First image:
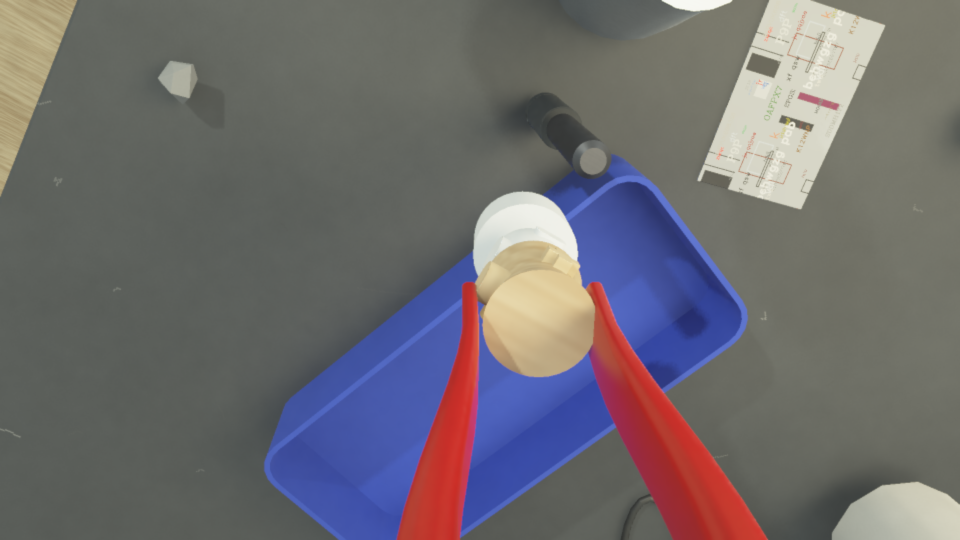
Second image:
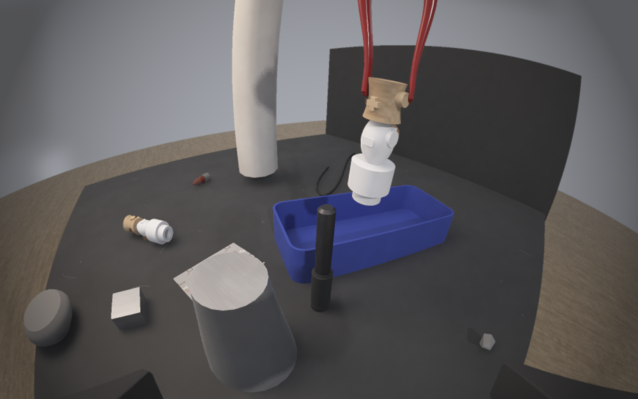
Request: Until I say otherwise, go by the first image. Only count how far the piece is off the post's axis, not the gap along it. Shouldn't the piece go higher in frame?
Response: Yes
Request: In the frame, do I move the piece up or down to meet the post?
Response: up
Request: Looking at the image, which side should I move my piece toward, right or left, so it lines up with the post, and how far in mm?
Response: Right, 22.3 mm
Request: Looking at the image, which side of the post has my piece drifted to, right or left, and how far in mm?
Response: Left, 22.3 mm
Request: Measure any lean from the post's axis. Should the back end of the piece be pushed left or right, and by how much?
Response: Right, 4°
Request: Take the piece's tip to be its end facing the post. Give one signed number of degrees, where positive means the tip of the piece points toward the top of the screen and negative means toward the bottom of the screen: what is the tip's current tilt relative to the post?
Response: -4
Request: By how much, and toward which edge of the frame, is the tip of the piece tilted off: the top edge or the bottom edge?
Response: 4° toward the bottom edge
